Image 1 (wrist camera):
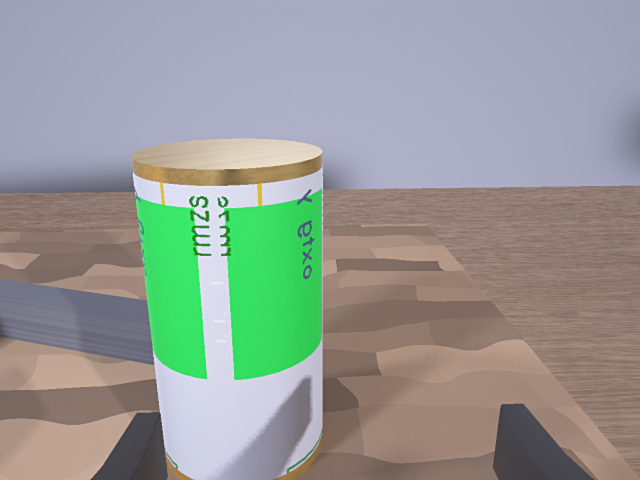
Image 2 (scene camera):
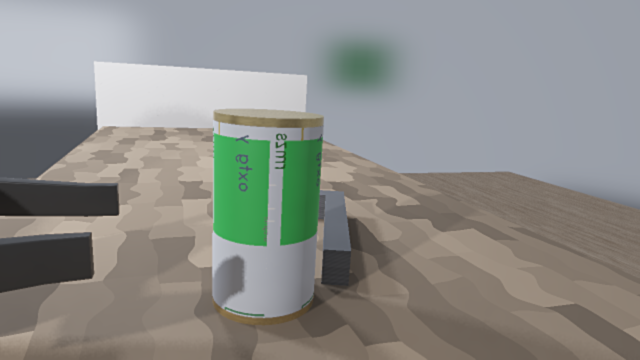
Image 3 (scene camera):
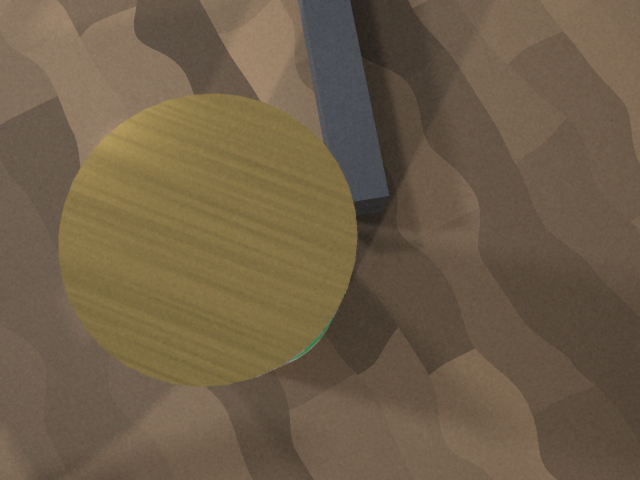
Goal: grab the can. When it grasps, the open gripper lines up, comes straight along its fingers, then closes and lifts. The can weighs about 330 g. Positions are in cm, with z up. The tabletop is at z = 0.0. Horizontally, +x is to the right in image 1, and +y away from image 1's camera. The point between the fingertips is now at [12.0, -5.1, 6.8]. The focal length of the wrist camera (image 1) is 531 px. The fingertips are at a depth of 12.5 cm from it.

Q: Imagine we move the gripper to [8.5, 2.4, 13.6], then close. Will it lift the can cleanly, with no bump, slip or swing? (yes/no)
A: no

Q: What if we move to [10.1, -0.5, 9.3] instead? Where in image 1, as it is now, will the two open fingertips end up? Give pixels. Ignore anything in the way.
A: [134, 269] and [394, 265]

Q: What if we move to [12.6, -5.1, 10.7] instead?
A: [174, 290] and [543, 284]
